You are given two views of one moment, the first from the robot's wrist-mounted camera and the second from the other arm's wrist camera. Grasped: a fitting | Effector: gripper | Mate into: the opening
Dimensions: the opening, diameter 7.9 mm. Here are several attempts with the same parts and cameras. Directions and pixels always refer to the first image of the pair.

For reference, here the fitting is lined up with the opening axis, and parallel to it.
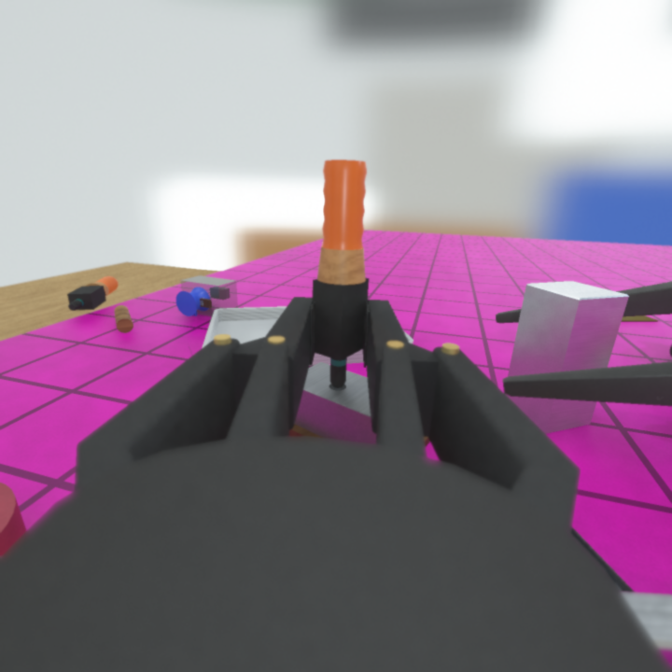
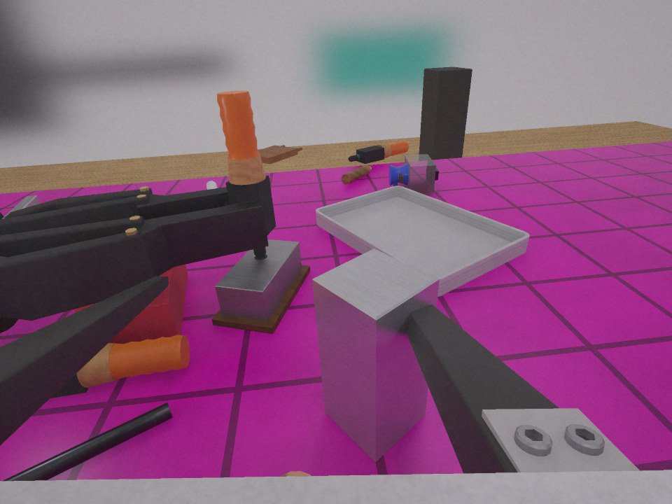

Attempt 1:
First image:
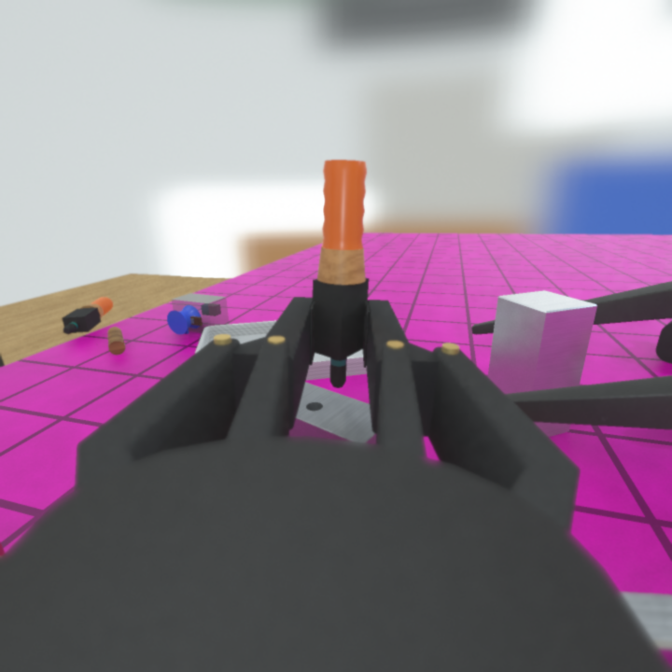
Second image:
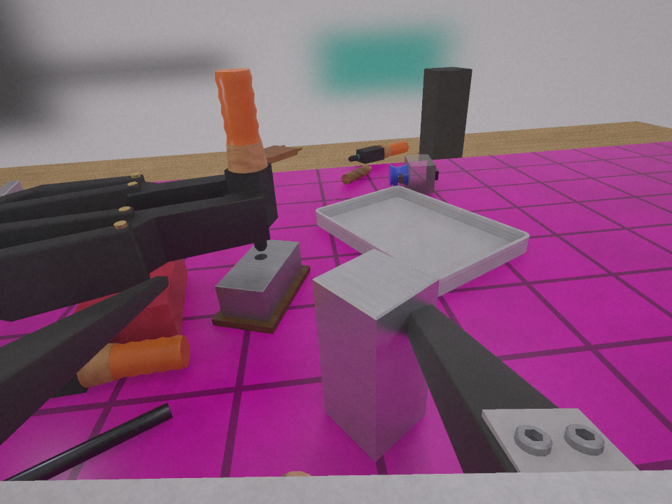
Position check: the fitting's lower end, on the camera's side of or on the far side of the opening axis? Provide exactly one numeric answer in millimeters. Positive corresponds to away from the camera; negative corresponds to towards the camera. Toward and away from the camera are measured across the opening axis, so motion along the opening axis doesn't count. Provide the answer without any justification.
-1
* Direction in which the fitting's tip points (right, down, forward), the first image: [-0.03, 0.94, 0.35]

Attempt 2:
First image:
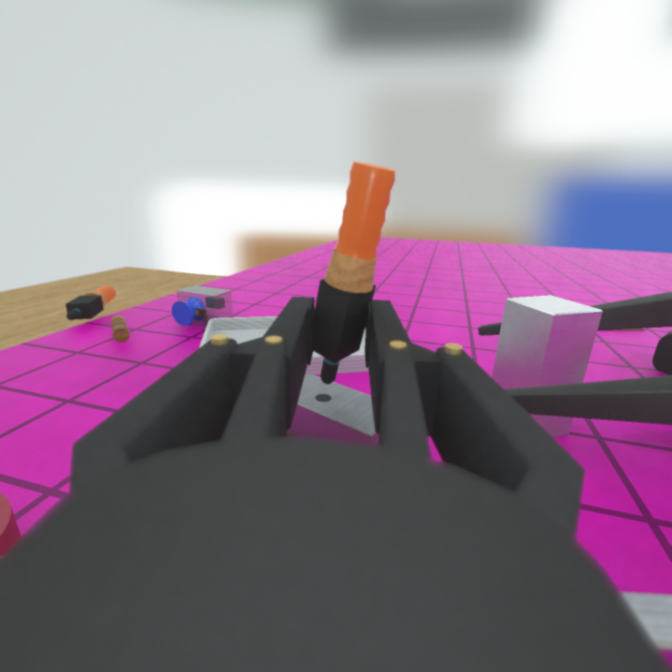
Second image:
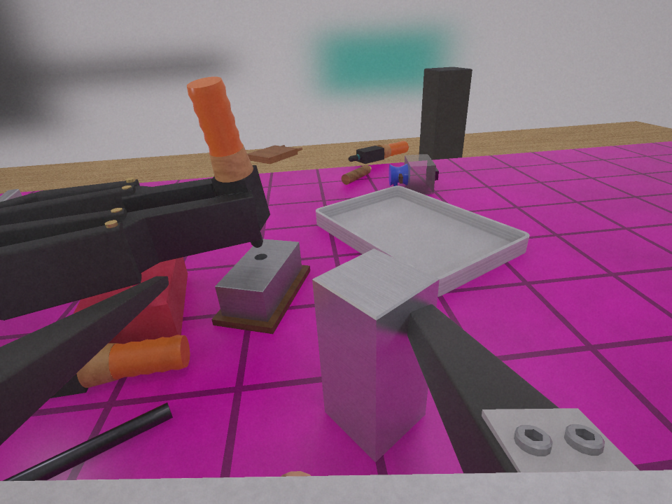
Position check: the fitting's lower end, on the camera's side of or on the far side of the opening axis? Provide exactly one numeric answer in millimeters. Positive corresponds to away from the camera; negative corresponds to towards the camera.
-1
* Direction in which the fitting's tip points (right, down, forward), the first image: [-0.19, 0.87, 0.46]

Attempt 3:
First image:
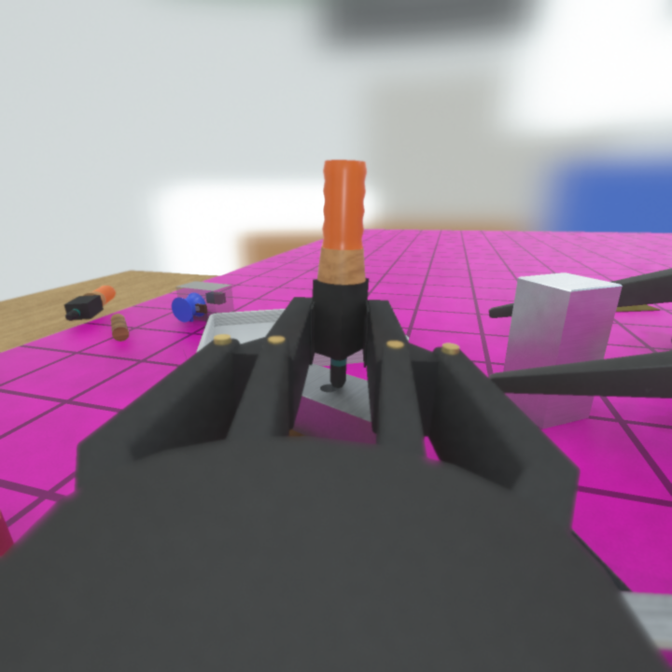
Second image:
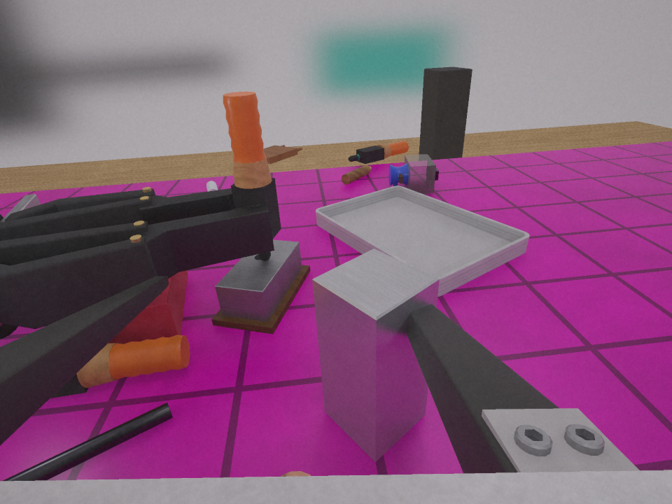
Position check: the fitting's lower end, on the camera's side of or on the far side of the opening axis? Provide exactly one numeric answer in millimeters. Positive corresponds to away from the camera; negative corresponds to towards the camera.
2
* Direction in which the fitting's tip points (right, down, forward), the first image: [-0.03, 0.94, 0.35]

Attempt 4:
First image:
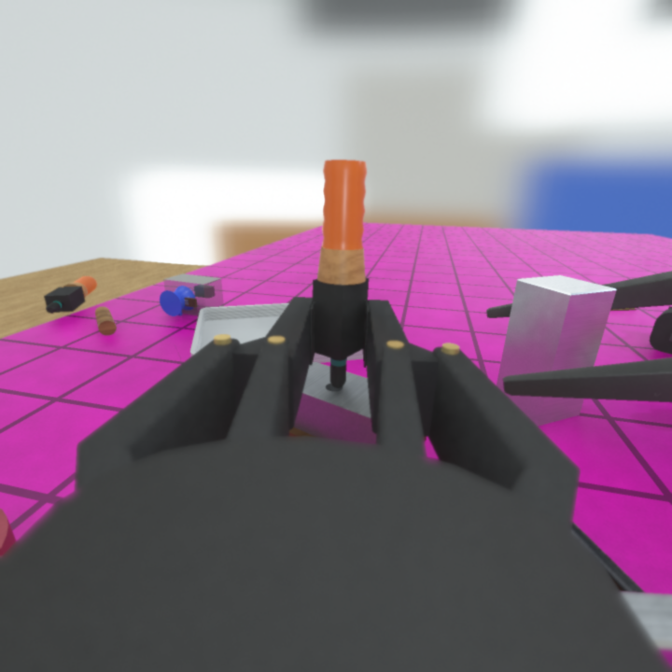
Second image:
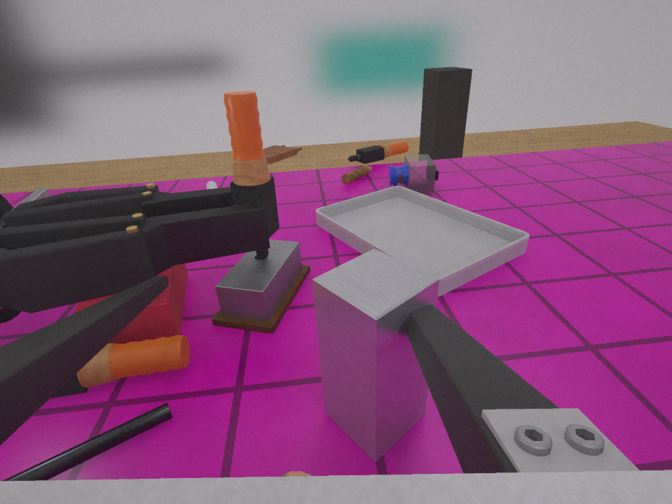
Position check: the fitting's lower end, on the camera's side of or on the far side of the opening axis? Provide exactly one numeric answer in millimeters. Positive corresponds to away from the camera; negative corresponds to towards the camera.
1
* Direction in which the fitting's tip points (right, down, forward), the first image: [-0.03, 0.94, 0.35]

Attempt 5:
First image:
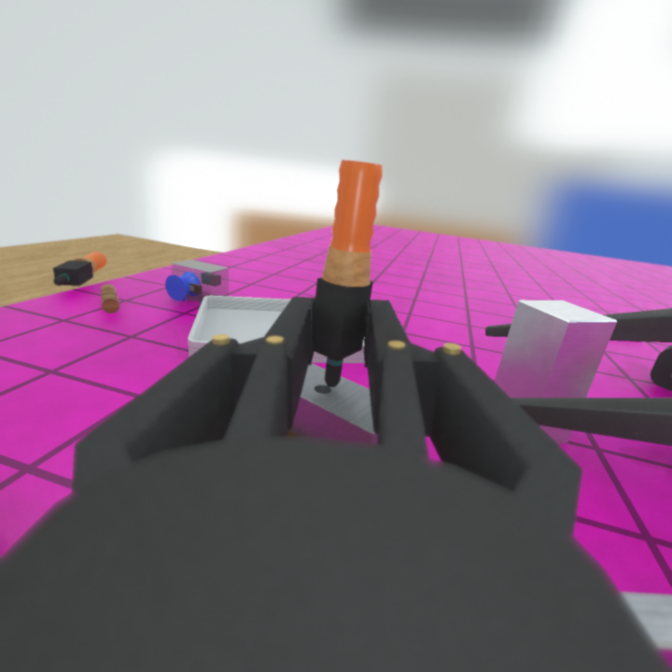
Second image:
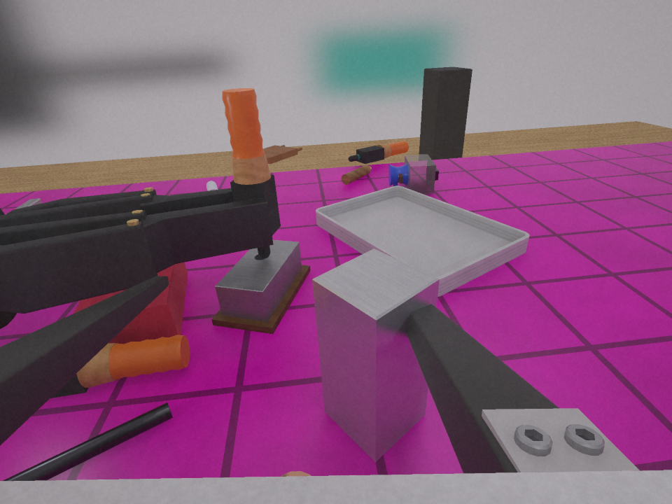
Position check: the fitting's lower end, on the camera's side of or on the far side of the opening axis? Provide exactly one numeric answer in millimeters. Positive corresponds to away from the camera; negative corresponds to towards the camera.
2
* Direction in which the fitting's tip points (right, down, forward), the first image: [-0.12, 0.92, 0.37]
